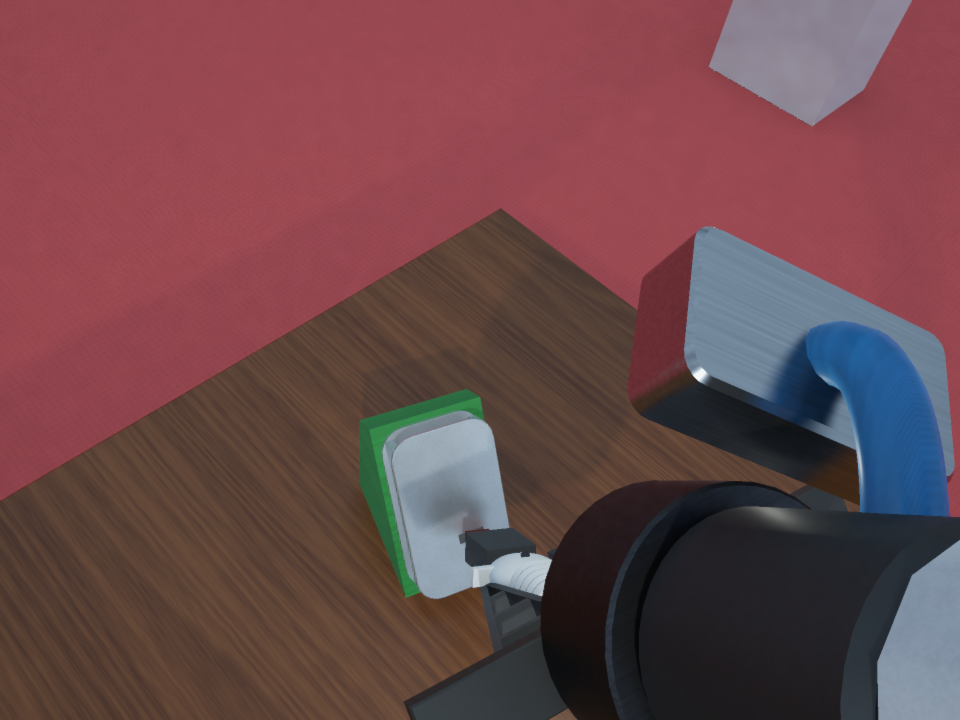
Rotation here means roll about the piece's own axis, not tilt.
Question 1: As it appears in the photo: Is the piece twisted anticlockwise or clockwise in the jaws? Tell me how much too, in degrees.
clockwise, 18.8°
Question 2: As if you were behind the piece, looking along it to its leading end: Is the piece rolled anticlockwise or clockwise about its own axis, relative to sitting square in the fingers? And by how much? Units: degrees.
clockwise, 18.8°
